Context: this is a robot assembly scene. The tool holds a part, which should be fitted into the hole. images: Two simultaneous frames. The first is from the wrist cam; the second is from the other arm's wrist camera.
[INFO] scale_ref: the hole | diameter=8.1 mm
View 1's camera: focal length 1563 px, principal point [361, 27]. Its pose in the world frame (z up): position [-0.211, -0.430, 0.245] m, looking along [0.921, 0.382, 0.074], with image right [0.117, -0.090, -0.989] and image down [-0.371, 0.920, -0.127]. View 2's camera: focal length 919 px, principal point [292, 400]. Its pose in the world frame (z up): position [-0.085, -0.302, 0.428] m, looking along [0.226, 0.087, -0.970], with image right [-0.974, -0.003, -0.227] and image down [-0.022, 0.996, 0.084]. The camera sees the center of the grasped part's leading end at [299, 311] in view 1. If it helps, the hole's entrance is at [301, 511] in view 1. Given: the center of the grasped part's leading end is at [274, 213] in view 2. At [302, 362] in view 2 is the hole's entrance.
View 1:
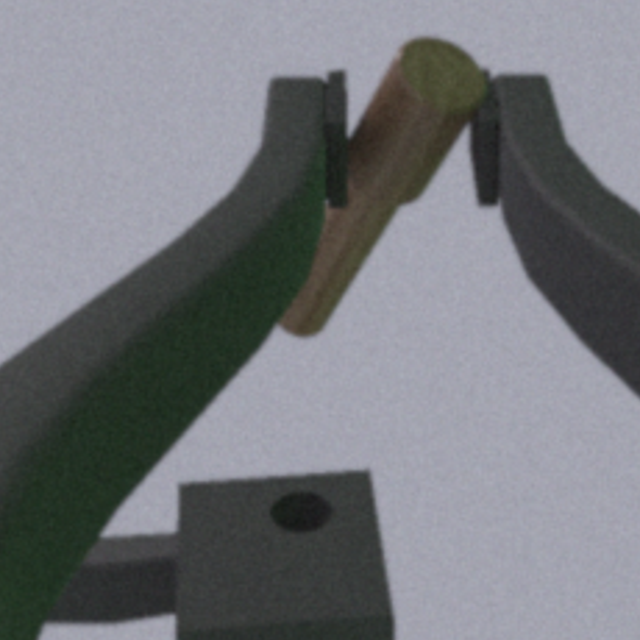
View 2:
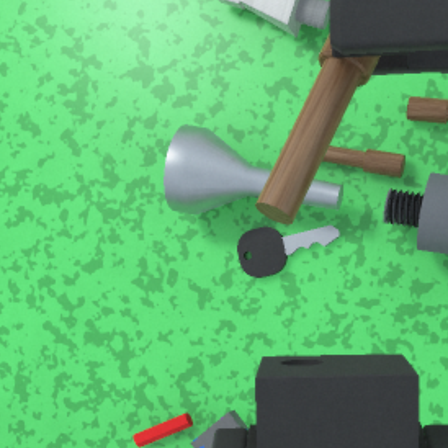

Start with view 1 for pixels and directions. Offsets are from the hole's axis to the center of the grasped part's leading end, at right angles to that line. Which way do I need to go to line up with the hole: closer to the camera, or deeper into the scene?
Closer to the camera.

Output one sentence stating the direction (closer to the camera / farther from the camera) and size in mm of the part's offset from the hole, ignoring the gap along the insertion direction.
The part is 4.6 mm farther from the camera.

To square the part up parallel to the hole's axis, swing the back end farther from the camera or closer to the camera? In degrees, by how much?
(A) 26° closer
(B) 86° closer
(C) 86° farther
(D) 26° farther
D

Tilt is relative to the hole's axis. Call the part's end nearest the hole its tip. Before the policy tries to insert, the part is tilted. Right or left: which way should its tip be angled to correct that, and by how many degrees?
Right, 19 degrees

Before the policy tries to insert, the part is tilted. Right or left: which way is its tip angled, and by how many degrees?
Left, 19 degrees

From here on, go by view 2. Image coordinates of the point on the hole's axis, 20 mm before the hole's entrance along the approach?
[300, 254]

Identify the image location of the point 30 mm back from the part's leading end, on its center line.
[341, 73]

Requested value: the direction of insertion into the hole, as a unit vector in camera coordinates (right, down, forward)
[0.02, 0.98, 0.18]

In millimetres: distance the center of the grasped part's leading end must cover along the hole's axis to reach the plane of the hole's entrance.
27.4 mm

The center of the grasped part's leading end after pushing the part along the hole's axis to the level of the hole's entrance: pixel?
[277, 362]

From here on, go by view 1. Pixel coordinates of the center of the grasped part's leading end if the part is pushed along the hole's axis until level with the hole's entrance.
[304, 488]

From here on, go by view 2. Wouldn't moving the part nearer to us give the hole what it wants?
Yes

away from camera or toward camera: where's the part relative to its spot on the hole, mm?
away from camera, 0.8 mm
